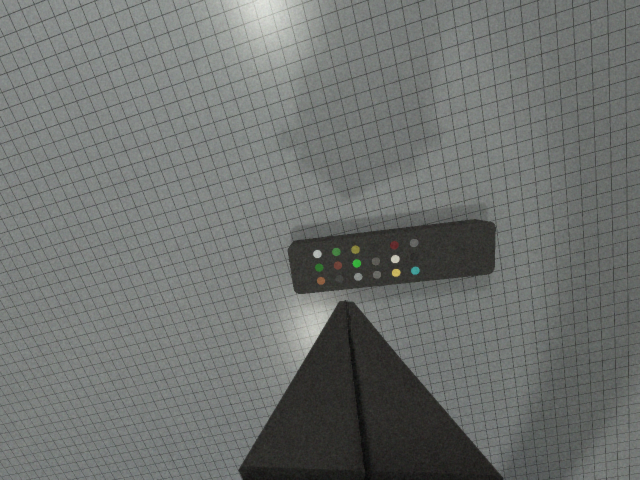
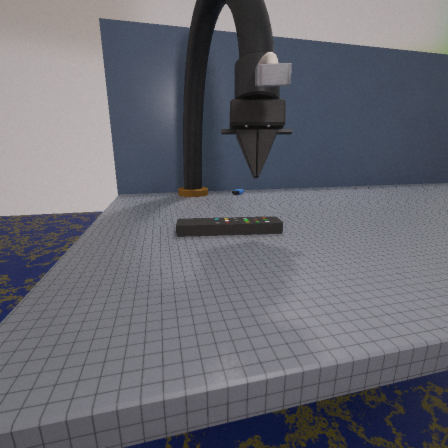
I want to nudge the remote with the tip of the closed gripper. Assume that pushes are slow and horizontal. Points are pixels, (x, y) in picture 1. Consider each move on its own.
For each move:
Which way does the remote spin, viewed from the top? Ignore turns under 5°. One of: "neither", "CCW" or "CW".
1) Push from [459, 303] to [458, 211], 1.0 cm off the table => CCW
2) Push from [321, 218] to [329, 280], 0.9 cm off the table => CCW
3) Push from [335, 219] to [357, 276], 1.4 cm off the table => CCW
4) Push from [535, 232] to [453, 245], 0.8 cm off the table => neither
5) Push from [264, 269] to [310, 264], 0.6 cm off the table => neither
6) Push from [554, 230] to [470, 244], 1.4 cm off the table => neither
